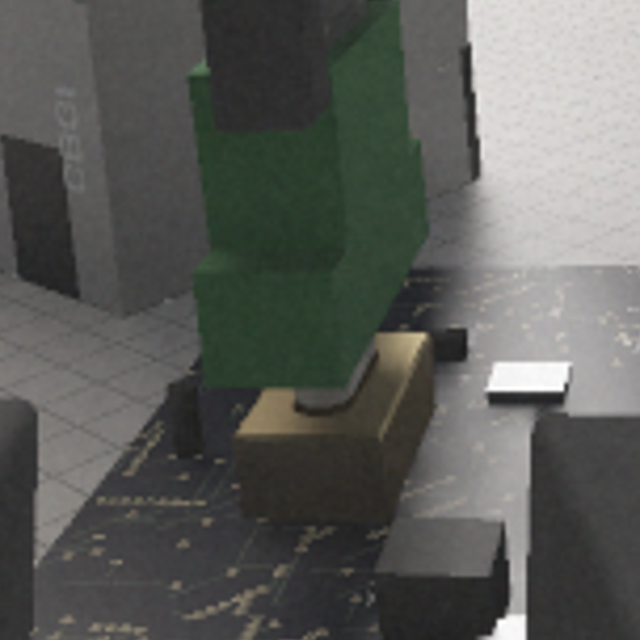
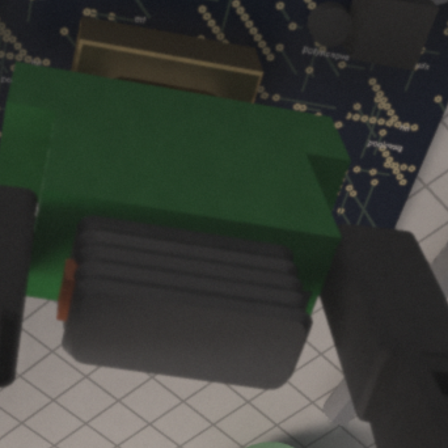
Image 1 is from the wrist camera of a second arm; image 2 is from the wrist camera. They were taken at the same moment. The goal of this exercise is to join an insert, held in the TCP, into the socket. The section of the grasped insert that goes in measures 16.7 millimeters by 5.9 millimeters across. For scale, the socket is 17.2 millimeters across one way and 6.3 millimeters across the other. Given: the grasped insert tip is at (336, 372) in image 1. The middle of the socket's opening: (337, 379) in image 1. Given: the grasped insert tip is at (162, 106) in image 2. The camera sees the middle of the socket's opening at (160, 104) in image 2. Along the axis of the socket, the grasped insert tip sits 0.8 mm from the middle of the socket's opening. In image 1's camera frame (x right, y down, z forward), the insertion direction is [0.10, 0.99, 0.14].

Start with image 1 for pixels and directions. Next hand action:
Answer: It's lined up and straight, so push it straight in.
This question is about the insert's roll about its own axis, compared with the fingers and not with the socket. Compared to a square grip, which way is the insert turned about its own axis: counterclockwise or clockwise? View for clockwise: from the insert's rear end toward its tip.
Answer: Clockwise
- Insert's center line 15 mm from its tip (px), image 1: (321, 230)
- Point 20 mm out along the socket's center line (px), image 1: (317, 189)
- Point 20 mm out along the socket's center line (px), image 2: (169, 182)
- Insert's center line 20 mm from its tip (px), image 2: (170, 186)
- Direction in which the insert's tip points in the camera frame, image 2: [-0.01, -0.48, 0.87]
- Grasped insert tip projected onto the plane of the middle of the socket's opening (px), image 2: (162, 103)
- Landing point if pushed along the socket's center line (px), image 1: (337, 380)
